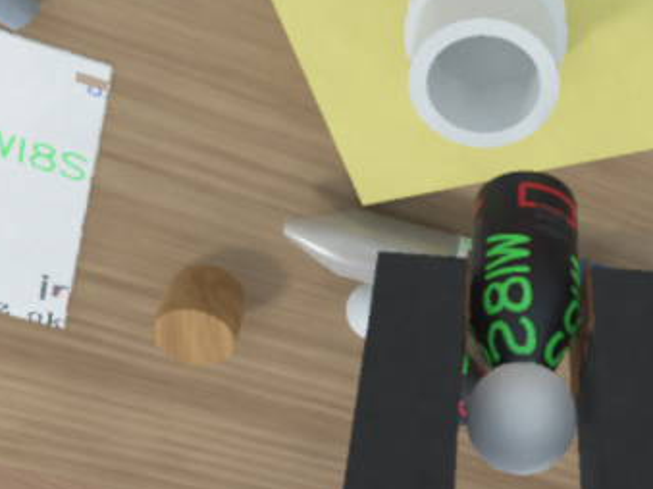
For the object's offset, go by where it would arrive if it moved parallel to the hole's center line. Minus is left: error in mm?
7.6 mm

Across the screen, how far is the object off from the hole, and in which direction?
7.6 mm to the right

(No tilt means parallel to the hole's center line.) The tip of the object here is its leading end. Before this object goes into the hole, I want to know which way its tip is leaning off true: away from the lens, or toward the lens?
Toward the lens

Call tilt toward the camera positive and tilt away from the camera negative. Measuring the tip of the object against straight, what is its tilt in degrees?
+5°

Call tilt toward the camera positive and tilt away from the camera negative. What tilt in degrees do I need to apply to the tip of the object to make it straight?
-5°

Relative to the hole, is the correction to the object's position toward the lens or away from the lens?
Toward the lens

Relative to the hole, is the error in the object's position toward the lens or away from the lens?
Away from the lens

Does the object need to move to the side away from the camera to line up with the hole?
No
